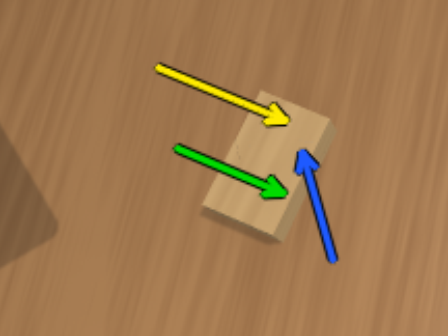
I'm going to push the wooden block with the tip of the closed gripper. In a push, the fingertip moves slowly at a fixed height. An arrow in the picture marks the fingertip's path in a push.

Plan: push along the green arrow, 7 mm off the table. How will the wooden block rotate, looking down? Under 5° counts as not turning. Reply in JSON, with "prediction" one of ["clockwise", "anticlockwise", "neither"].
{"prediction": "anticlockwise"}

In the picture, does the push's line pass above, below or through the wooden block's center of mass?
Below it

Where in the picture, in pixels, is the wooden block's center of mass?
[271, 166]

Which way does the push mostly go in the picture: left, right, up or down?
right

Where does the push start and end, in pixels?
From [177, 148] to [282, 193]
